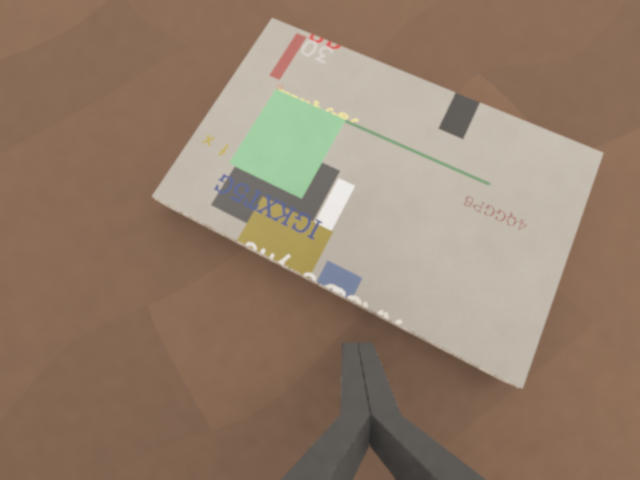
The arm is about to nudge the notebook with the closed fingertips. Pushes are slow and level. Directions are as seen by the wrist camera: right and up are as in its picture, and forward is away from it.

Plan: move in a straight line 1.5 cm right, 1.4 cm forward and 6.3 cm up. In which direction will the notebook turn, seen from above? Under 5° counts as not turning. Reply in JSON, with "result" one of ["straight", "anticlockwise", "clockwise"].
{"result": "anticlockwise"}

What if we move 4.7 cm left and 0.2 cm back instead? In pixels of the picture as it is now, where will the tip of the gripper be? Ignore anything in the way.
(210, 358)

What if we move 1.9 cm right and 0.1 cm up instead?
(415, 352)

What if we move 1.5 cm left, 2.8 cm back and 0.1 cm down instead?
(306, 403)
